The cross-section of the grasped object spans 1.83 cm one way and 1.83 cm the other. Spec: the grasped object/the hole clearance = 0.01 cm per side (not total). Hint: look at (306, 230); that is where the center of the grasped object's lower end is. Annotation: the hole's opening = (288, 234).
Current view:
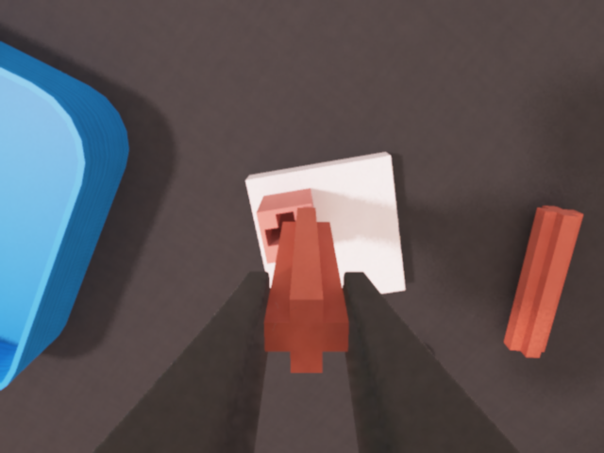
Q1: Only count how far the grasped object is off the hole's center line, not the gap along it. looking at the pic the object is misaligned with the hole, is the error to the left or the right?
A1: to the right

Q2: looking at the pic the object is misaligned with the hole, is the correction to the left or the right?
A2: to the left
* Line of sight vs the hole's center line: 19 degrees

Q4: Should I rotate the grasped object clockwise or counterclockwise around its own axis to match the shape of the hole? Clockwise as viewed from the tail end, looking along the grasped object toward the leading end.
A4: Counterclockwise

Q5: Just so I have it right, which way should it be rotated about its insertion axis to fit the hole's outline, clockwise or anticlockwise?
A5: Anticlockwise

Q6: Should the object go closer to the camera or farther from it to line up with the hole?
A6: Farther
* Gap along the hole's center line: 3.4 mm
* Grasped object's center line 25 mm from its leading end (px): (306, 253)
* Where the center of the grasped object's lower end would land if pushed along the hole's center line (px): (306, 227)
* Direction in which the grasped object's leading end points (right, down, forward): [0.00, -0.30, 0.95]
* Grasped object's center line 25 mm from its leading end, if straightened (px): (306, 253)
